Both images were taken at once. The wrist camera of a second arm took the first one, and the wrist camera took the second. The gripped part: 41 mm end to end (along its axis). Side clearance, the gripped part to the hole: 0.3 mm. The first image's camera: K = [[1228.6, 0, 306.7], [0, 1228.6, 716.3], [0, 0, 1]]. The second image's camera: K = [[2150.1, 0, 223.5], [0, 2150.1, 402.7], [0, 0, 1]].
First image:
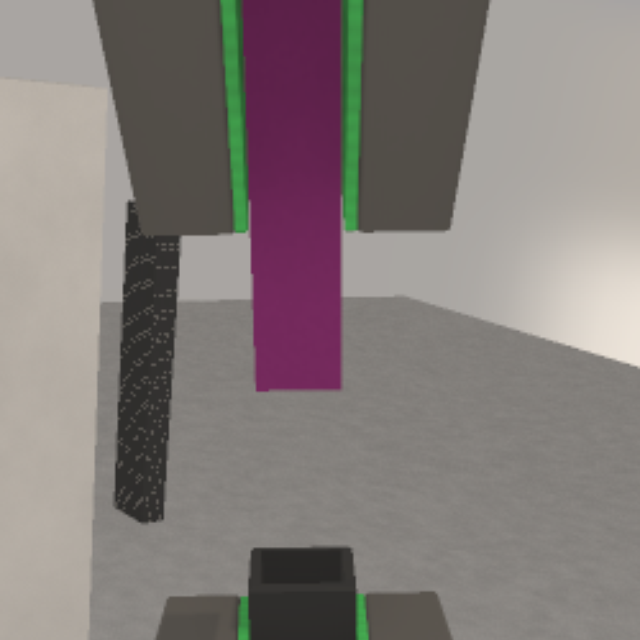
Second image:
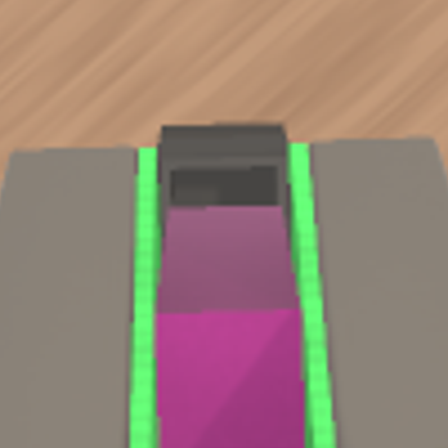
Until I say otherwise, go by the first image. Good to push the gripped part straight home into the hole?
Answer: Yes. It's lined up and straight, so push it straight in.
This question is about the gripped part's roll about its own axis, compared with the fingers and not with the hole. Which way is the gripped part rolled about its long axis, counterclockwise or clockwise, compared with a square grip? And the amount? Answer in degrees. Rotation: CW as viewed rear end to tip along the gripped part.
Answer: 0°
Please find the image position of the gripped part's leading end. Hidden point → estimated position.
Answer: (298, 378)
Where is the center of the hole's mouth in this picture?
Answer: (301, 566)
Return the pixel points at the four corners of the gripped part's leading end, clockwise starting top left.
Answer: (257, 368), (339, 367), (341, 389), (255, 391)
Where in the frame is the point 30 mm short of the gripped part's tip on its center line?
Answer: (292, 37)
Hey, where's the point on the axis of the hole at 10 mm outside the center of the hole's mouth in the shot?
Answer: (300, 478)
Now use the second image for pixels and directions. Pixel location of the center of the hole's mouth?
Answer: (225, 220)
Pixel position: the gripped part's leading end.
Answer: (226, 261)
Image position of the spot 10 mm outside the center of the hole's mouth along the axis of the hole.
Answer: (225, 239)
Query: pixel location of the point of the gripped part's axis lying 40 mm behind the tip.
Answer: (230, 381)
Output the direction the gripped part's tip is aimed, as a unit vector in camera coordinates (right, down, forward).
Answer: [0.00, -0.24, 0.97]
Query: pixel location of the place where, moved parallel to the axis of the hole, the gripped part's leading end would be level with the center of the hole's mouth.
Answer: (225, 220)
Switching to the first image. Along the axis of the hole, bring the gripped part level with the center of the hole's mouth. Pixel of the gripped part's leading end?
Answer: (301, 566)
